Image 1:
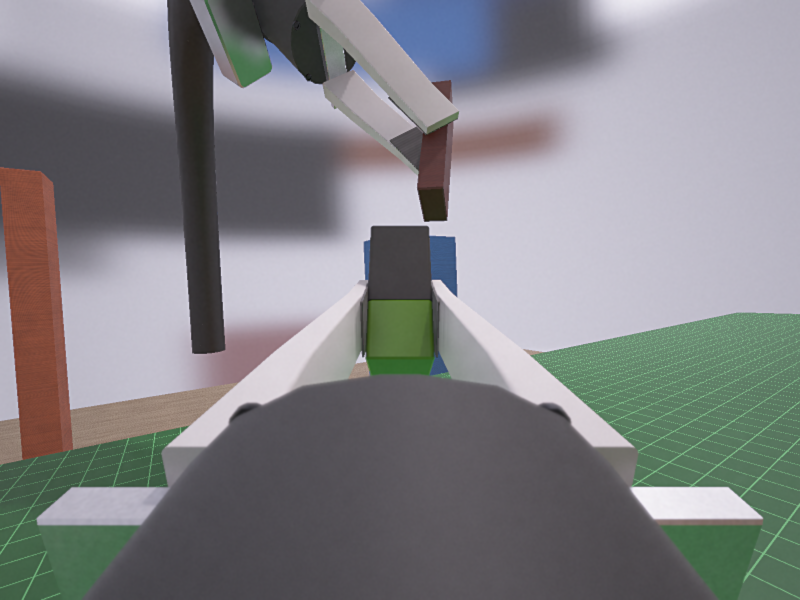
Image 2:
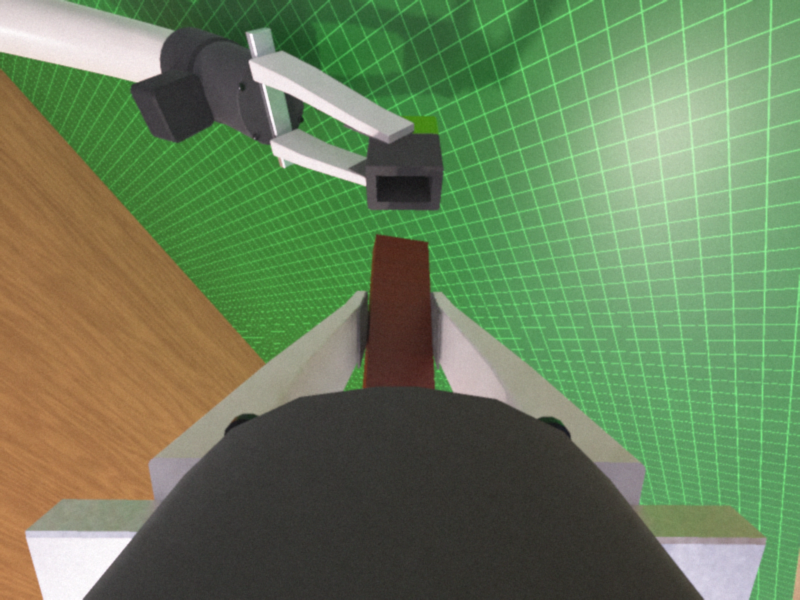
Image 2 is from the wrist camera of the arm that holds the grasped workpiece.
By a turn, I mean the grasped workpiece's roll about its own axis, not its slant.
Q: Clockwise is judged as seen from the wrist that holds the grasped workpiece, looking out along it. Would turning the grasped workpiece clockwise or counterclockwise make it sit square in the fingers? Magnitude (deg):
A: 11° counterclockwise
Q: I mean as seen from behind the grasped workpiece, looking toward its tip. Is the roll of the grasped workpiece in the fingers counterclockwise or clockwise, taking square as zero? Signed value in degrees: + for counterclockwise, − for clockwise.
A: -11
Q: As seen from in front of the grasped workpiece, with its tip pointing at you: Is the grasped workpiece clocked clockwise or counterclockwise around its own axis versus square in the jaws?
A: Counterclockwise
